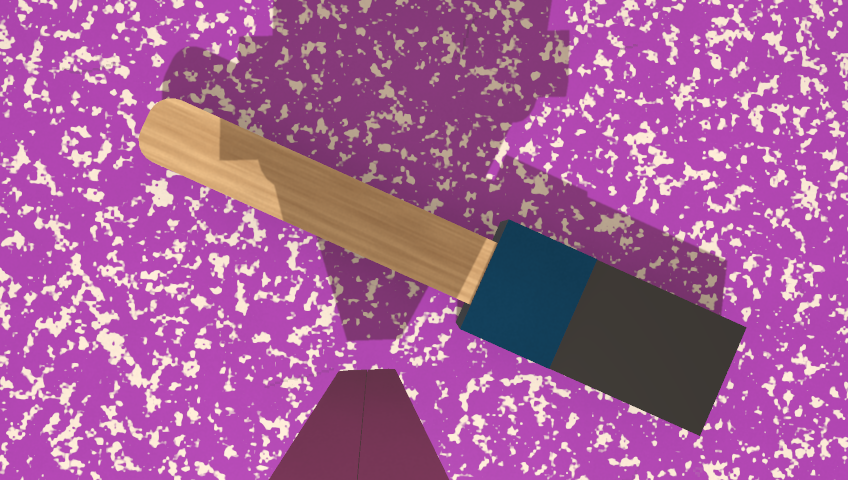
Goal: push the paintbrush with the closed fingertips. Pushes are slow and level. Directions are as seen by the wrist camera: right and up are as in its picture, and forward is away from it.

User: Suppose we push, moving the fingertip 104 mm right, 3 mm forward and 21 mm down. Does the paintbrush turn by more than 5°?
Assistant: No.
